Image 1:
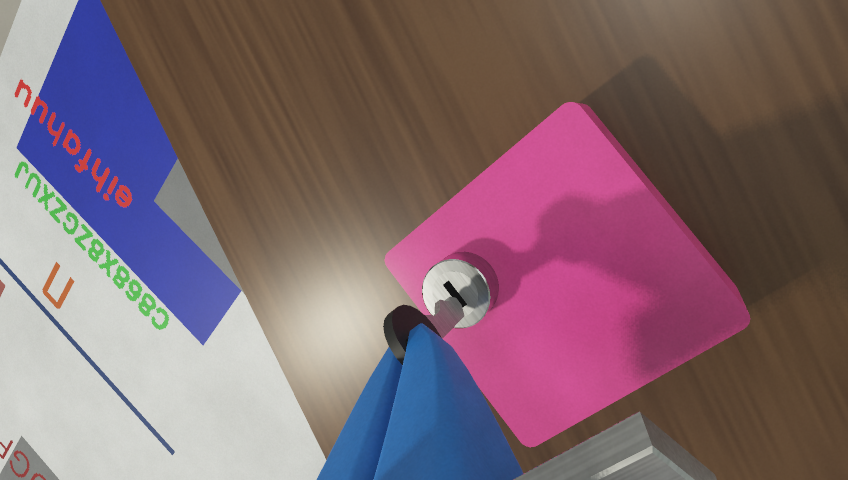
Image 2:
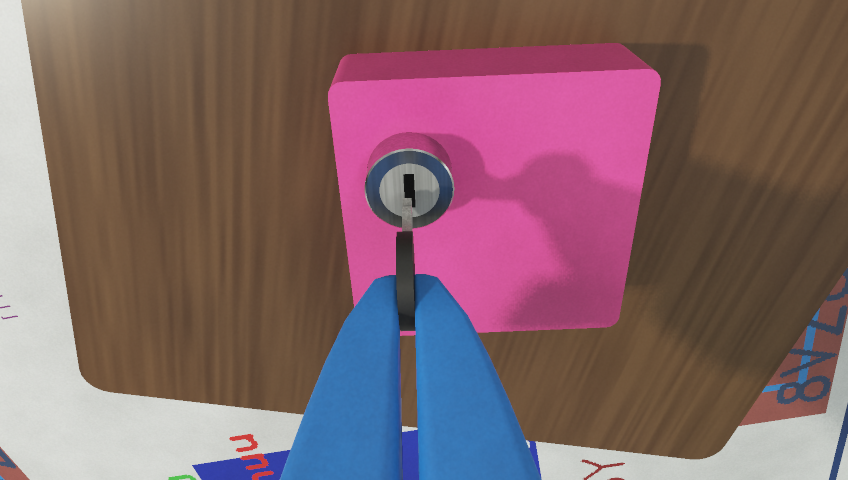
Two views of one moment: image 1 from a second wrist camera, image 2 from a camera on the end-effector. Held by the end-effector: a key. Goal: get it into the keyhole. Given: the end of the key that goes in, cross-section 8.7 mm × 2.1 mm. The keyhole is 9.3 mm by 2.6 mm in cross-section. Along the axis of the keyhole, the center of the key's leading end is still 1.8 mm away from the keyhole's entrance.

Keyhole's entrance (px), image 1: (454, 294)
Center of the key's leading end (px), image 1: (456, 303)
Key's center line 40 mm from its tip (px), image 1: (404, 351)
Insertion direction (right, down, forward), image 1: [0.36, -0.19, 0.91]
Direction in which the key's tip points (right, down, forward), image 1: [0.36, -0.19, 0.91]
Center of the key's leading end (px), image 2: (407, 202)
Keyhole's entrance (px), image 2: (409, 191)
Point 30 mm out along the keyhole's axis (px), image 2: (409, 258)
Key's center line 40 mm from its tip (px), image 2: (406, 303)
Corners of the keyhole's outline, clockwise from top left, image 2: (403, 174), (413, 173), (415, 207), (405, 207)
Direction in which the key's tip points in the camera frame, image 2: [-0.02, -0.53, 0.85]
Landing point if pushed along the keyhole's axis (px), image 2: (407, 199)
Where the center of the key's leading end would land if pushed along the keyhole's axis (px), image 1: (458, 301)
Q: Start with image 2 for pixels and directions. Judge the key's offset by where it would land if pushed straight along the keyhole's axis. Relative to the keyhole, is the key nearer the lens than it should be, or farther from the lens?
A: Farther
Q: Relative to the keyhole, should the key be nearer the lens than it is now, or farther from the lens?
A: Nearer
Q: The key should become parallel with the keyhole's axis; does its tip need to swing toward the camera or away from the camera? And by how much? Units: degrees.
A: 0 deg
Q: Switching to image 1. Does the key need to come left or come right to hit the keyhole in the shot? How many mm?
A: Left, 1.1 mm
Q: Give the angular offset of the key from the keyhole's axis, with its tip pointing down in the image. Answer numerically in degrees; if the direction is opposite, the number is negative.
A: 0
